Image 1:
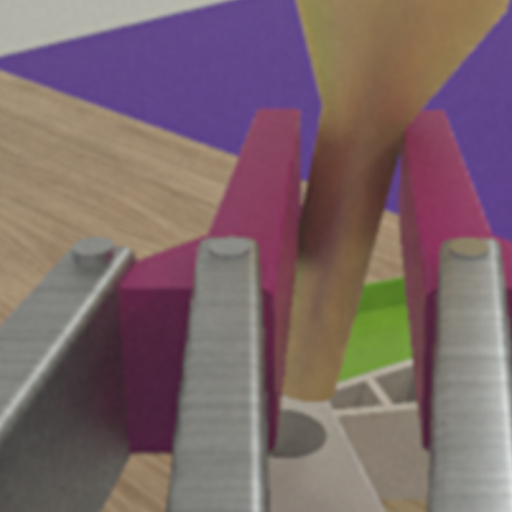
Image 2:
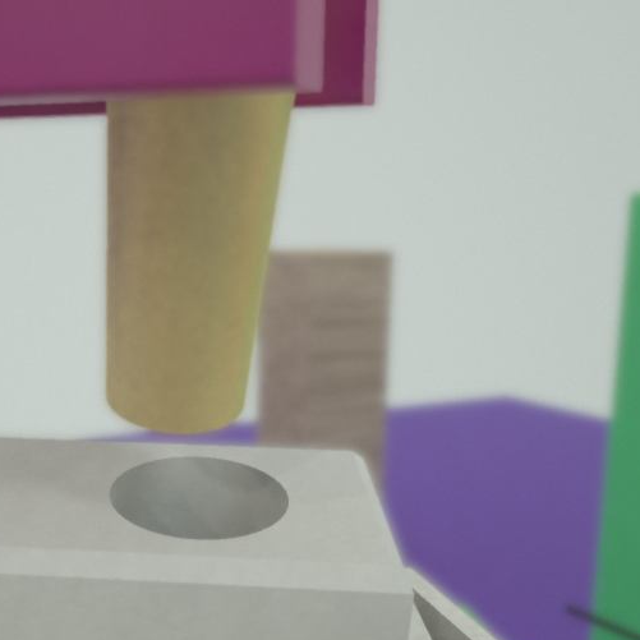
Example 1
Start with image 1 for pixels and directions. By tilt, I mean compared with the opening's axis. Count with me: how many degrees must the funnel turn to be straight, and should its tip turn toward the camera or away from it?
5 degrees, away from the camera.

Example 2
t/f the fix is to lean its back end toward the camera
true

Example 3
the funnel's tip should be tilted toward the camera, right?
no

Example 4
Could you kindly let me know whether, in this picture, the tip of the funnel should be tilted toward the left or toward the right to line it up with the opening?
The tip should be tilted toward the right.

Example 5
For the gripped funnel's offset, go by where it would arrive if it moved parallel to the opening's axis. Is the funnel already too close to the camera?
Yes

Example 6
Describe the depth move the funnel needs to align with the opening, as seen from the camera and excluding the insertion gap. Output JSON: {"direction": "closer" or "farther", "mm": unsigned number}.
{"direction": "farther", "mm": 2}

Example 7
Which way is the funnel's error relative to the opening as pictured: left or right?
Right
